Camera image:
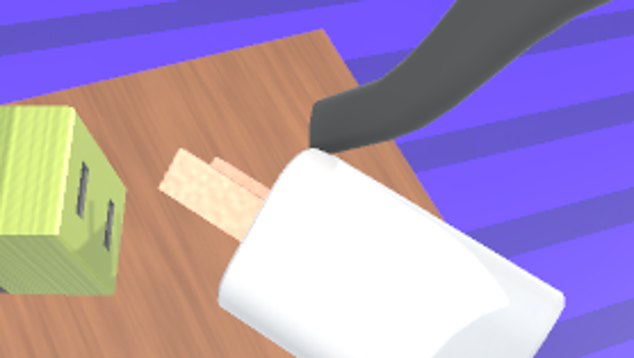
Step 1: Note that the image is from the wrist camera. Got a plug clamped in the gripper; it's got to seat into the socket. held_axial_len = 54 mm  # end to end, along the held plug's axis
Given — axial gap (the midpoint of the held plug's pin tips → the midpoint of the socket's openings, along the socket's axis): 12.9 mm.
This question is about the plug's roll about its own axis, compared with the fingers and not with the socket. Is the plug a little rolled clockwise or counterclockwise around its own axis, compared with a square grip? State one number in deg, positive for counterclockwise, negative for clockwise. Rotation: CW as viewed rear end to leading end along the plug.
3

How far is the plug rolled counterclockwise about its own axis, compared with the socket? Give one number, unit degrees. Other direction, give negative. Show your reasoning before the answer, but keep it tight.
Across its leading end, its midline runs from (178, 190) to (199, 152)
Matched to the socket, that would run from (175, 188) to (201, 154)
So it's rolled about 24° counterclockwise
Answer: 24

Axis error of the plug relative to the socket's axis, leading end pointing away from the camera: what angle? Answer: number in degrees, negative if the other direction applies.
13

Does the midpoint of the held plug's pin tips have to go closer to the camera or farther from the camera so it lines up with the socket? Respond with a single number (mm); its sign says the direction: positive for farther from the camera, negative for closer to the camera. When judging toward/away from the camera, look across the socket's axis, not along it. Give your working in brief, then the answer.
Leading end at (188, 171), socket at (96, 208)
Gap along the axis ≈ 12.9 mm
Pushed straight in, it lands at (101, 170)
Its miss has a component of 5.2 px farther from the camera
Scale that way ≈ 2.21 px/mm
Offset = 5.2 / 2.21 = 2.4 mm
Answer: -2.4

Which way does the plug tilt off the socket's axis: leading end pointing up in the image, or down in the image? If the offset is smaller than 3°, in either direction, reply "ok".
Up

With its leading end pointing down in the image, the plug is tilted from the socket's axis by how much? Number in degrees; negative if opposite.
-30

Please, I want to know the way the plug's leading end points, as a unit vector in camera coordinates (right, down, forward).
[-0.82, -0.53, 0.21]

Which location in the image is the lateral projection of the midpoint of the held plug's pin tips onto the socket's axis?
(185, 209)

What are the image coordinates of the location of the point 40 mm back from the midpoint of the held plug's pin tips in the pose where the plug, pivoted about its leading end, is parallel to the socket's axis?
(470, 173)
